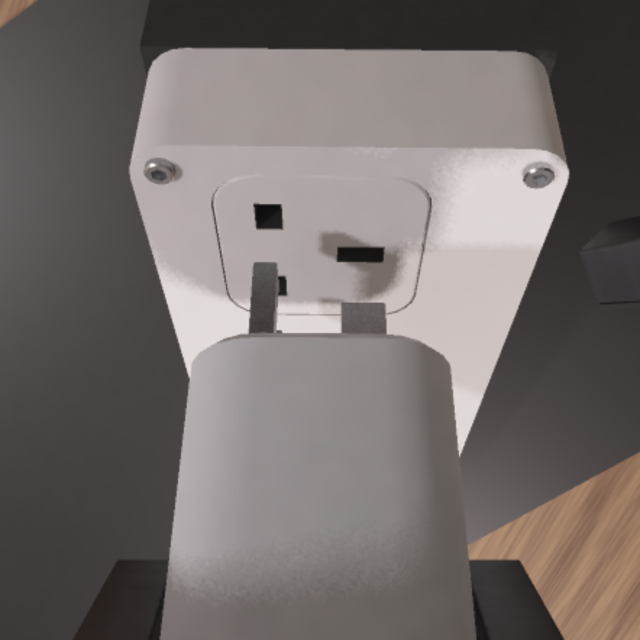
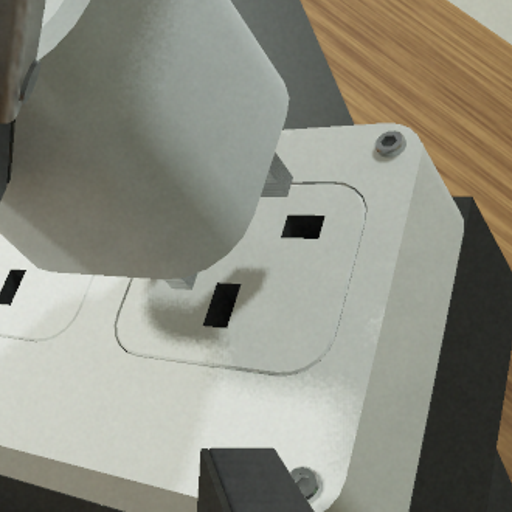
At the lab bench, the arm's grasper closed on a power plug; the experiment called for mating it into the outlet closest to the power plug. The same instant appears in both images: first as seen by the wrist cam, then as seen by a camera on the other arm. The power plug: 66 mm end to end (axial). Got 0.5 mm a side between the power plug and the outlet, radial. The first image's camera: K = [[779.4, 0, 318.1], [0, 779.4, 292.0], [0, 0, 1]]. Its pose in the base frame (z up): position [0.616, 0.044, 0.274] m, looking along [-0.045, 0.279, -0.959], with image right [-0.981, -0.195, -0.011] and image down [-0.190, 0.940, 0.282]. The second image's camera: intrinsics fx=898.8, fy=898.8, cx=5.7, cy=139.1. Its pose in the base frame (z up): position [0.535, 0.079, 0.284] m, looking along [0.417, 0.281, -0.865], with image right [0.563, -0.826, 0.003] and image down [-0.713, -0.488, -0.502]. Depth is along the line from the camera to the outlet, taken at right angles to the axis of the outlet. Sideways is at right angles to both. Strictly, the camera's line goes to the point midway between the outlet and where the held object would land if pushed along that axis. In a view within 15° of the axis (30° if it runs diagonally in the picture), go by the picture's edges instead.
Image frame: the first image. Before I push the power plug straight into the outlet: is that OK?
Yes. It's lined up and straight, so push it straight in.
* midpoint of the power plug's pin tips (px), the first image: (321, 306)
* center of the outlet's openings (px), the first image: (321, 254)
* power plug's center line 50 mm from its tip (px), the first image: (318, 592)
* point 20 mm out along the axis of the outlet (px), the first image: (319, 344)
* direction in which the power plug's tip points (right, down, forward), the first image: [0.01, -0.83, 0.56]
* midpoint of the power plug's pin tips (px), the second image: (203, 234)
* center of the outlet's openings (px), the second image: (233, 269)
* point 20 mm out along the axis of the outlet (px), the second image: (181, 207)
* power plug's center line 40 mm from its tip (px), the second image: (80, 90)
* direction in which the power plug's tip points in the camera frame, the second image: [0.59, 0.61, 0.54]
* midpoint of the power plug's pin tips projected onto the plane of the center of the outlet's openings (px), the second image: (233, 270)
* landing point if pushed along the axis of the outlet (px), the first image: (322, 253)
